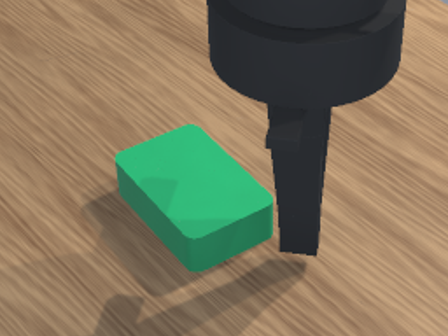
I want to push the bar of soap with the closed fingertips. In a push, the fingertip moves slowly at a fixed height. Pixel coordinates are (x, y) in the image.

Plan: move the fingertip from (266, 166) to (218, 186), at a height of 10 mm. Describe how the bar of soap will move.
It slides along with almost no turn.
